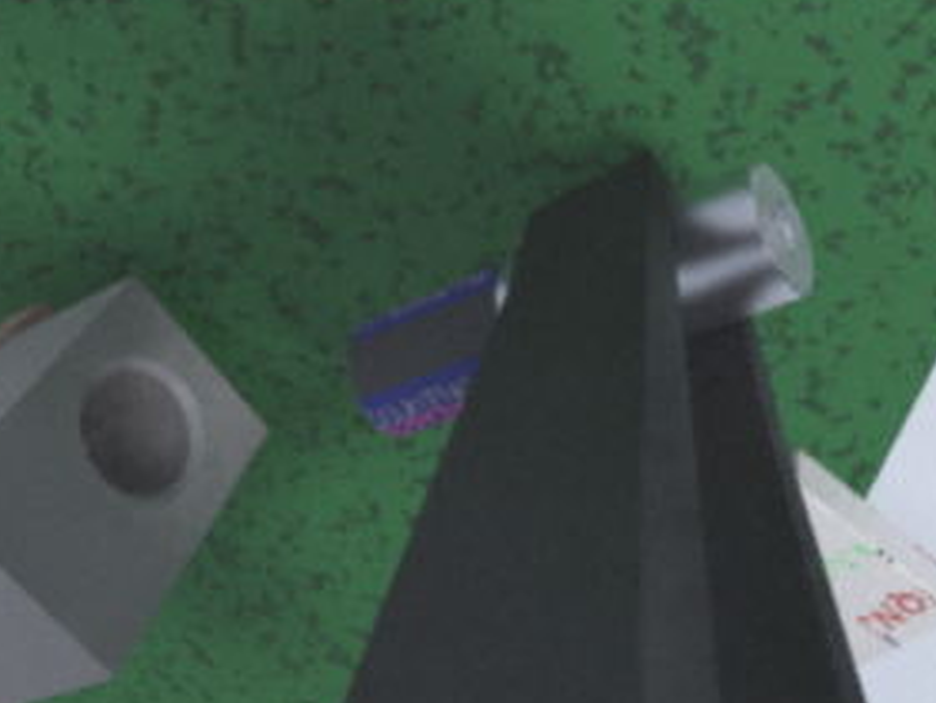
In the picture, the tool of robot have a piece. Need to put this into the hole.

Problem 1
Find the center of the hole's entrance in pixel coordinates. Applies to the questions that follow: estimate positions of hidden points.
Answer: x=145, y=428
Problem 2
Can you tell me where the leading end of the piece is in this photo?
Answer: x=389, y=377
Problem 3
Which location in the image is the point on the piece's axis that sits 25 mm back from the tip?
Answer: x=525, y=325
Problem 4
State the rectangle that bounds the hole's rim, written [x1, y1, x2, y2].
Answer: [88, 365, 197, 493]
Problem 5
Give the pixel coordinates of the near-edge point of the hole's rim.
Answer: x=94, y=448
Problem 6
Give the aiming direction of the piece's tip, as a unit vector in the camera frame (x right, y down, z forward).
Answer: [-0.83, 0.35, 0.42]
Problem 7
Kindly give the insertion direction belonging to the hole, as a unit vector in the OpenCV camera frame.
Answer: [-0.84, 0.36, 0.41]
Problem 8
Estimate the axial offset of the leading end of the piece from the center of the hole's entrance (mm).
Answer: 45
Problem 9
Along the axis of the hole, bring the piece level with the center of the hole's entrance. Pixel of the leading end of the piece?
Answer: x=179, y=461
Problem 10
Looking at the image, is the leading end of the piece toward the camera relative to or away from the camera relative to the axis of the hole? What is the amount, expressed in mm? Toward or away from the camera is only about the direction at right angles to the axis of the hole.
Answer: 4 mm away
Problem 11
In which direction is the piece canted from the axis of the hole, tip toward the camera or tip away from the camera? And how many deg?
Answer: 1° away
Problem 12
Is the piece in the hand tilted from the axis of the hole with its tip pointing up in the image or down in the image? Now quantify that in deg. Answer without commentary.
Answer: 1° up
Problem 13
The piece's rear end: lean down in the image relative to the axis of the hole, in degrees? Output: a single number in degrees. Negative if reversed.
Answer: +1
